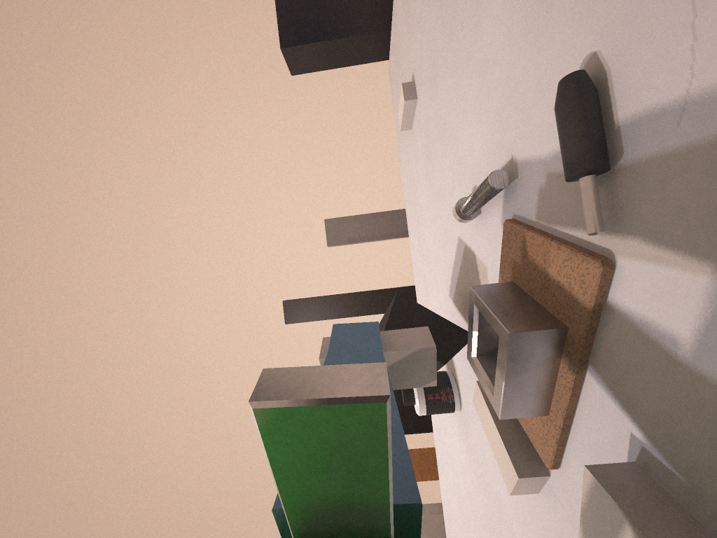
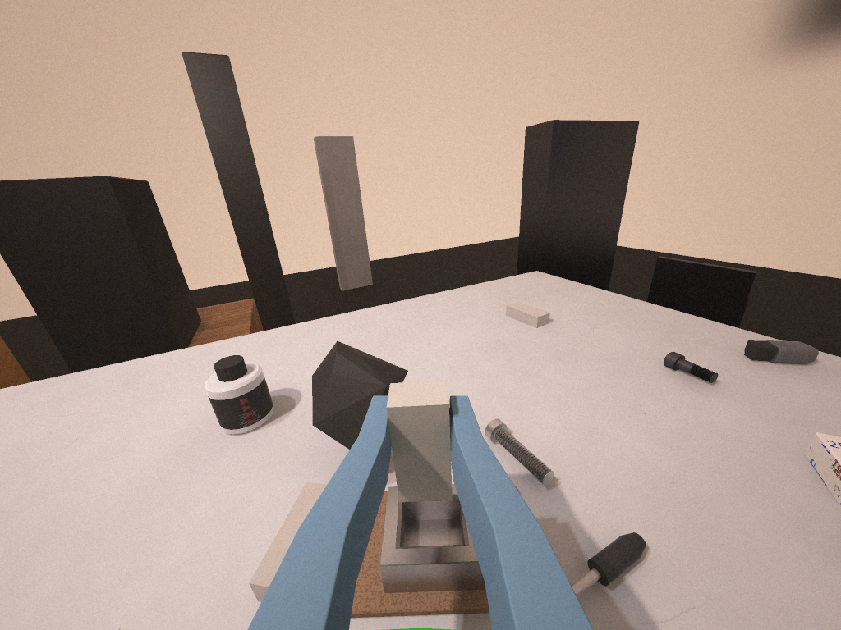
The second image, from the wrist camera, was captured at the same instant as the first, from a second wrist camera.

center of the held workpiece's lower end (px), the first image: [432, 355]
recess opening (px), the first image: [483, 348]
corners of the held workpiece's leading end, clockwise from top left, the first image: [428, 326], [436, 346], [437, 386], [429, 362]
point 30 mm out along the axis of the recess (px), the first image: [418, 355]
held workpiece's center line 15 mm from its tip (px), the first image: [400, 358]
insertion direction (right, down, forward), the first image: [0.99, -0.12, -0.06]
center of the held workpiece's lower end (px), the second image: [425, 485]
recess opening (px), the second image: [431, 519]
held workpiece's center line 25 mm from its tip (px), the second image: [422, 443]
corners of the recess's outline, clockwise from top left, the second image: [402, 499], [459, 497], [464, 541], [399, 544]
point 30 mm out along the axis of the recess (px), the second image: [427, 475]
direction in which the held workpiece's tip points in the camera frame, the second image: [0.06, 0.92, 0.40]
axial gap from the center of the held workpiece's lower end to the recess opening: 23.5 mm
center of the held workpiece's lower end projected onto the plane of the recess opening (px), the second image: [428, 518]
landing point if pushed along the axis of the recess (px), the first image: [482, 350]

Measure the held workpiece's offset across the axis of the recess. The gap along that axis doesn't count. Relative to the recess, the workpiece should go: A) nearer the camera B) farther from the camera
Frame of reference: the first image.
A
